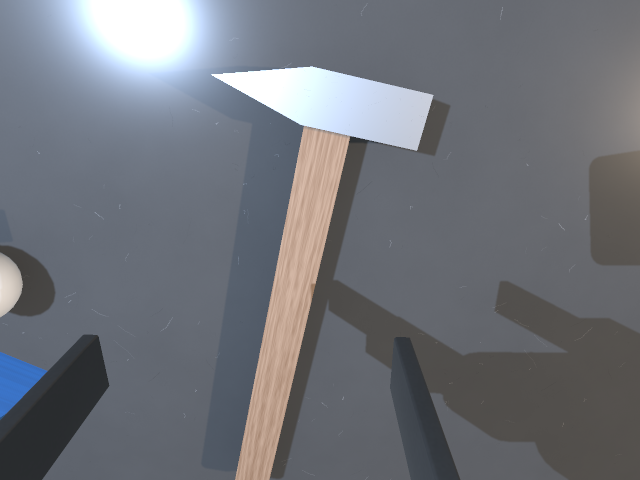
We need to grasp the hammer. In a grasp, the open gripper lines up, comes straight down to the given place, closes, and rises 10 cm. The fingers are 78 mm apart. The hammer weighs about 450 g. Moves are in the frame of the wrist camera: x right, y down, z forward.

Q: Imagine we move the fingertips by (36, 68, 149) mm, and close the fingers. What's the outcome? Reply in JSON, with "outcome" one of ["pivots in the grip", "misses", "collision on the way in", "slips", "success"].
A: {"outcome": "collision on the way in"}

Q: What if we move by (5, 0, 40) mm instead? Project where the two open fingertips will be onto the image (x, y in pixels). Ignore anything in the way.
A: (176, 327) and (385, 329)
